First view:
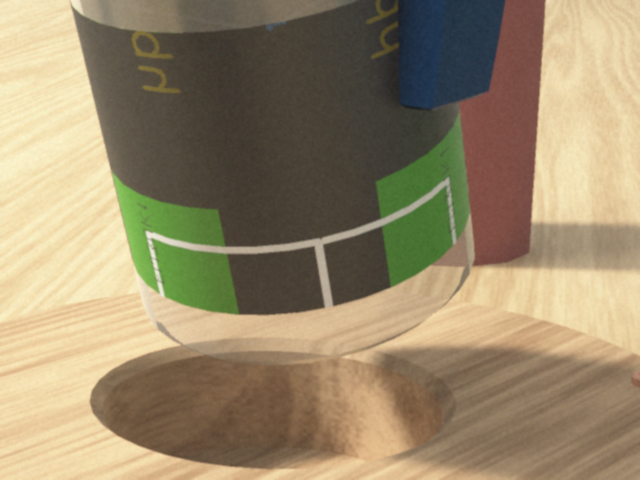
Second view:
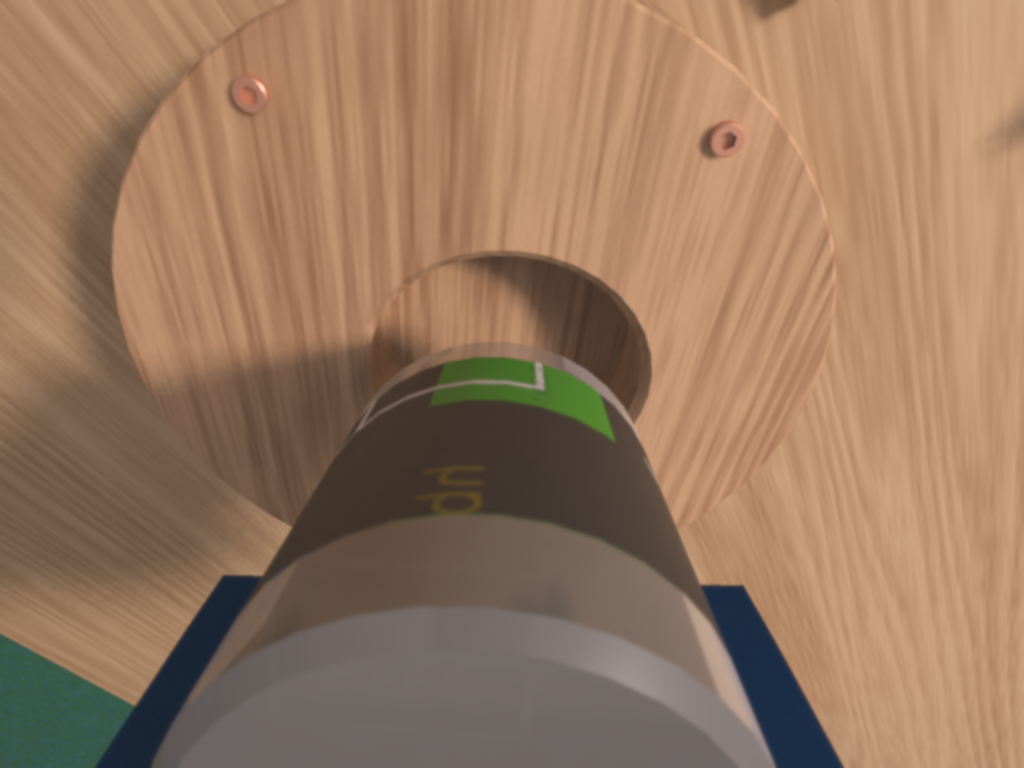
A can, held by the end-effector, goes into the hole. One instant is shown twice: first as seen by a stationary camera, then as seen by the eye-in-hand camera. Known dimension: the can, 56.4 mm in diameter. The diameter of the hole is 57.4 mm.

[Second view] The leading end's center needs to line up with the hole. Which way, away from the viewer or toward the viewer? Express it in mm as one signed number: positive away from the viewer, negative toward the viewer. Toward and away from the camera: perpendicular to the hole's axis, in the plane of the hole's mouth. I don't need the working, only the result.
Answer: -7.7

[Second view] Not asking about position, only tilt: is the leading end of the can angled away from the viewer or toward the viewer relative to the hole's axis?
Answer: Away

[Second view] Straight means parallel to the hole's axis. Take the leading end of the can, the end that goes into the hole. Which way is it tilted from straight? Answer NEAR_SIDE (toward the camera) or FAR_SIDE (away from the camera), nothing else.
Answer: FAR_SIDE

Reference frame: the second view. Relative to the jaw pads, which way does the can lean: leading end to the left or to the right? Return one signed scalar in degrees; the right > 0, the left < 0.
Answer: 1

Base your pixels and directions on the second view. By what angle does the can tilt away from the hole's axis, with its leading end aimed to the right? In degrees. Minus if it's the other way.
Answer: 1
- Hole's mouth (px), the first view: [273, 395]
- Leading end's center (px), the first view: [308, 275]
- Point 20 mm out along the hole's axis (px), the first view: [276, 281]
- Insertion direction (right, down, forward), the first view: [-0.03, 0.97, 0.25]
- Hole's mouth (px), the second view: [504, 384]
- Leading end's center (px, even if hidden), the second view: [496, 478]
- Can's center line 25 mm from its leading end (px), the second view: [489, 559]
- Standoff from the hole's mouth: 19.6 mm
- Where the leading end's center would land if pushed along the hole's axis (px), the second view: [498, 411]
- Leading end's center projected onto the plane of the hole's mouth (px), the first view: [305, 384]
